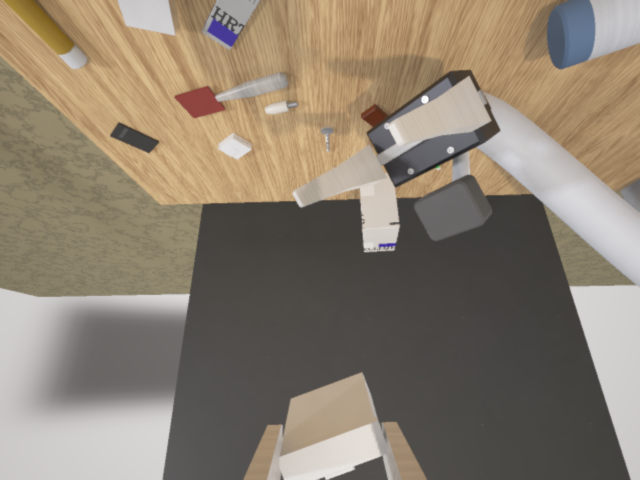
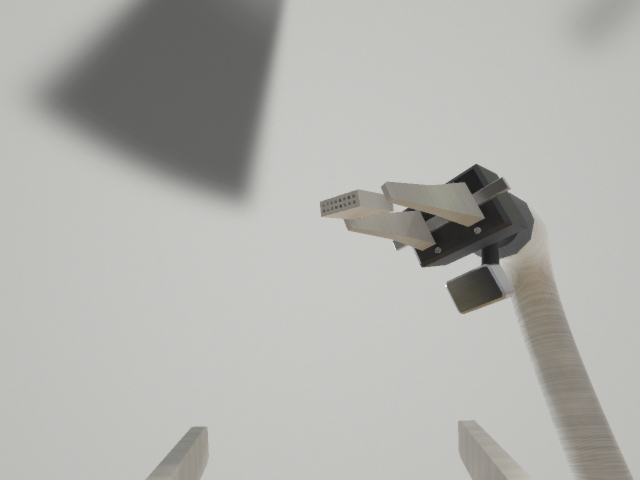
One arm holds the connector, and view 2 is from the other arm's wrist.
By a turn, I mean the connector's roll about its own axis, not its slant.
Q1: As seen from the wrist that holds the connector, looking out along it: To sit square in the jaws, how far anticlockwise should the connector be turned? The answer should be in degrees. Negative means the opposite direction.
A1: -19.2
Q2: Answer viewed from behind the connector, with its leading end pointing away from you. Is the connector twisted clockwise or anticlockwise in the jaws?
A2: anticlockwise
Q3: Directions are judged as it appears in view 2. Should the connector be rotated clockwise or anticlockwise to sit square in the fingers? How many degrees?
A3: 19.2 degrees anticlockwise
